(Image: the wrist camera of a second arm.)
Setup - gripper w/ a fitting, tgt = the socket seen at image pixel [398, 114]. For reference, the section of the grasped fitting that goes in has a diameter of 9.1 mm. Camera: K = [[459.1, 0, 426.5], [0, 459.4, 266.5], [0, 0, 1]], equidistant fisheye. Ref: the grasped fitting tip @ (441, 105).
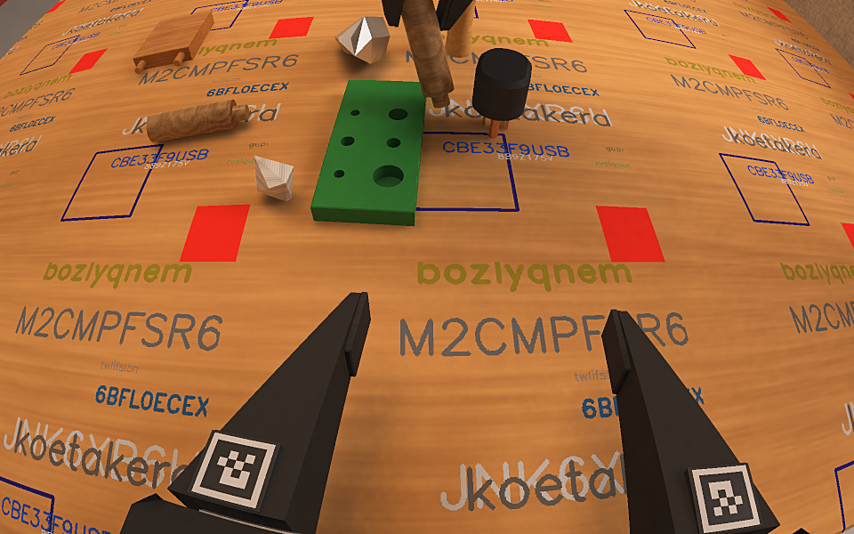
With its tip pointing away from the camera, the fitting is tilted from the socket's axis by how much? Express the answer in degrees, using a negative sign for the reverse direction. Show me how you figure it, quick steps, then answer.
If it were straight, the fitting would be seen about 53° from end-on
It's seen about 72° from end-on
Its rear end leans 72 - 53 = 19° farther from the camera, so its tip points closer to the camera
Final answer: -19
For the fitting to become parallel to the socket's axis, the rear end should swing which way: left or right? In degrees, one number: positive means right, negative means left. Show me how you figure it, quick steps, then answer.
Tip at (441, 105)
50 mm back along its center line: (418, 14)
If it were straight, that would be at (447, 21)
The difference has a component of 27.8 px left
At about 2.11 px/mm, that's 27.8 / 2.11 = 13.2 mm
Its rear end leans asin(13.2 / 50) = 15° that way, so its tip points right
Final answer: 15
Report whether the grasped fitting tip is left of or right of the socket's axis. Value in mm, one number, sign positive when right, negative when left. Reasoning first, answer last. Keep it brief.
Tip at (441, 105), socket at (398, 114)
Gap along the axis ≈ 2.1 mm
Pushed straight in, it lands at (441, 108)
Its miss has a component of 43.5 px right
Scale that way ≈ 1.9 px/mm
Offset = 43.5 / 1.9 = 22.9 mm
Final answer: 22.9
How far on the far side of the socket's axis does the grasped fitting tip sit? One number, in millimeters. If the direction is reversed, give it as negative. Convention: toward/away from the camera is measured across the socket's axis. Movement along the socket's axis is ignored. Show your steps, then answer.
Tip at (441, 105), socket at (398, 114)
Gap along the axis ≈ 2.1 mm
Pushed straight in, it lands at (441, 108)
Its miss has a component of 7.0 px farther from the camera
Scale that way ≈ 1.14 px/mm
Offset = 7.0 / 1.14 = 6.1 mm
Final answer: 6.1
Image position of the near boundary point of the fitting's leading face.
(441, 107)
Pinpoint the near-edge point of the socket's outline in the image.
(397, 120)
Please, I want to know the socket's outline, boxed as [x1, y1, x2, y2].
[388, 108, 407, 120]
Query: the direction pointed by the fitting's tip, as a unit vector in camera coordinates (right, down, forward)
[0.24, 0.76, 0.61]
